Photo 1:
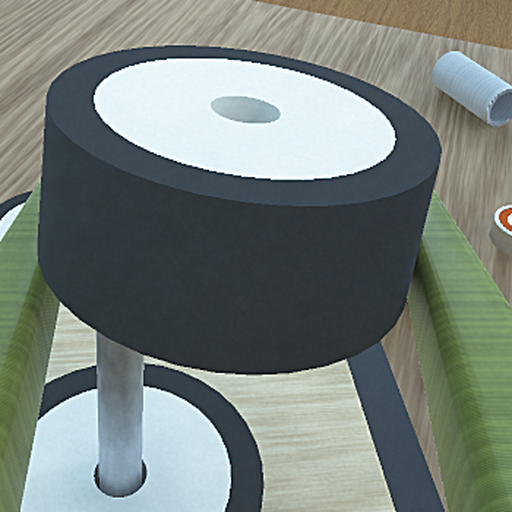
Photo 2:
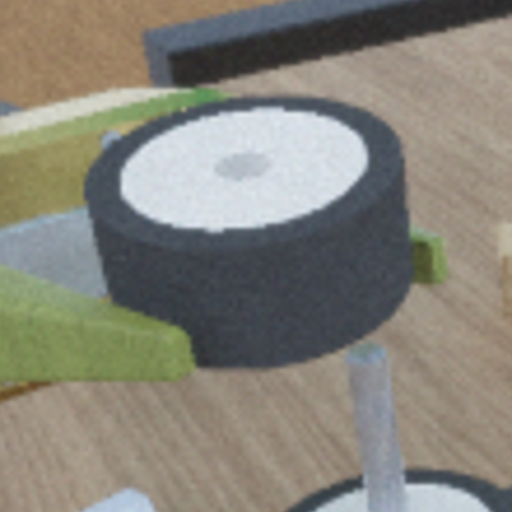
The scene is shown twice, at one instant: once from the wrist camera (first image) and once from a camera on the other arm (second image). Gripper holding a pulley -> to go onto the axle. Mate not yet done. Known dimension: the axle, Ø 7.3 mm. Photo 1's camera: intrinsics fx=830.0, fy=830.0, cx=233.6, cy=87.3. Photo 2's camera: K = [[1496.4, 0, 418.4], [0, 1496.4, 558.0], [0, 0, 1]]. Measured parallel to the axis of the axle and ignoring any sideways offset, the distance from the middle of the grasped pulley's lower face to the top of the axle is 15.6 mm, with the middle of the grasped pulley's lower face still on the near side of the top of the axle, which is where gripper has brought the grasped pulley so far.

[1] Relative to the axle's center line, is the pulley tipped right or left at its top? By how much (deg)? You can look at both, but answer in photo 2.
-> 1 degree right
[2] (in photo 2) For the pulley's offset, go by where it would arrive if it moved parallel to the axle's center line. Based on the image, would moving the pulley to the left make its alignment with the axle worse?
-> Yes
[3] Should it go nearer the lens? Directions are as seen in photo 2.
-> No
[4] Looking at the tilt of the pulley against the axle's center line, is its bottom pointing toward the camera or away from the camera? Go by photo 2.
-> Away
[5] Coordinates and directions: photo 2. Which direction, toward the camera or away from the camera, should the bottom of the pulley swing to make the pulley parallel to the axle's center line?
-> Toward
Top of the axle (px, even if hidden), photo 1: x=120, y=308
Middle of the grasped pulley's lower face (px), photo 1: x=223, y=255
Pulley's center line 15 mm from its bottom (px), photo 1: x=238, y=154
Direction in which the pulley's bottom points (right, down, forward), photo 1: [-0.14, 0.93, 0.35]
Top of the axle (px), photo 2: x=364, y=349
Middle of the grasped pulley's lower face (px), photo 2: x=263, y=286
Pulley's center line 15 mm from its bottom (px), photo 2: x=249, y=203
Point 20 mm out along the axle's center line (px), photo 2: x=348, y=238
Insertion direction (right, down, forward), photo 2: [0.12, 0.83, 0.54]
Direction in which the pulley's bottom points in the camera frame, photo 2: [0.07, 0.74, 0.67]
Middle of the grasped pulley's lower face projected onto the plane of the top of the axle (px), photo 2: x=279, y=372
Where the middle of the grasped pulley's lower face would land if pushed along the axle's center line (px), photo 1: x=217, y=338
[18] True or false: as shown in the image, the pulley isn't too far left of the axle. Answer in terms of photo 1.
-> True
